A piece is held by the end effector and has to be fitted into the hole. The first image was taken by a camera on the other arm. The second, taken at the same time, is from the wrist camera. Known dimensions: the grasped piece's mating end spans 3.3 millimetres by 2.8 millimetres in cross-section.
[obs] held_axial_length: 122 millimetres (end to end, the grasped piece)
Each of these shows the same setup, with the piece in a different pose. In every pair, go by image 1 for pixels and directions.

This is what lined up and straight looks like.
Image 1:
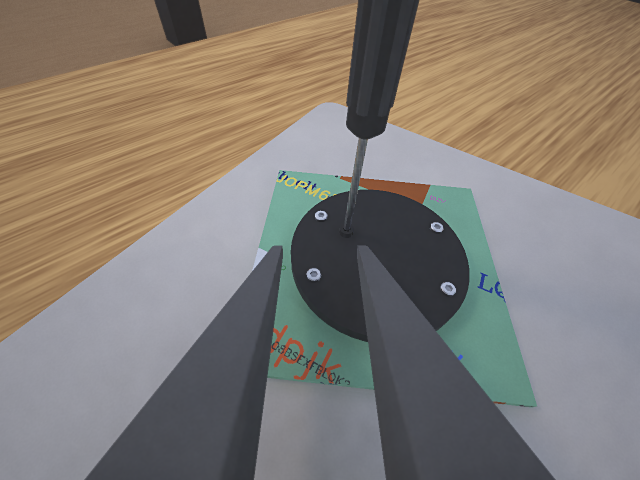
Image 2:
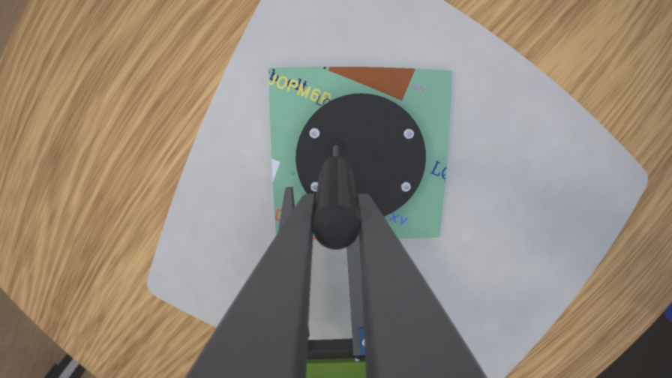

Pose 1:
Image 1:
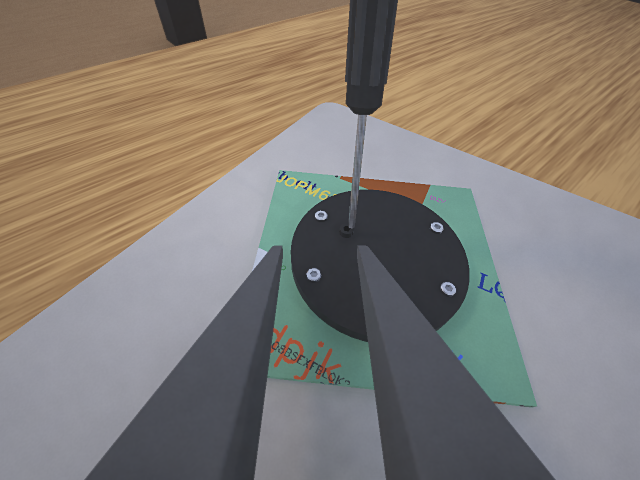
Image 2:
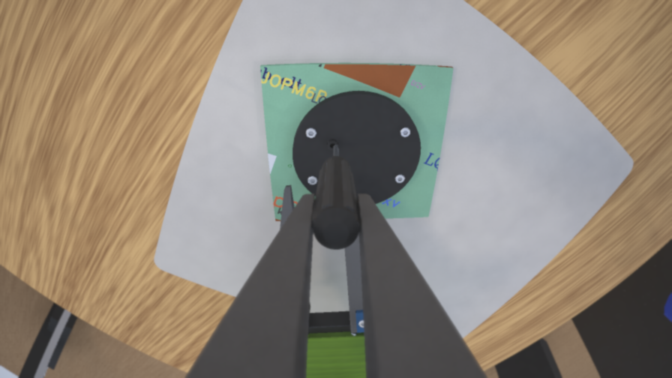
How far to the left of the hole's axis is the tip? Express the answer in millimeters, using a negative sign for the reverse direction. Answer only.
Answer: -1.9
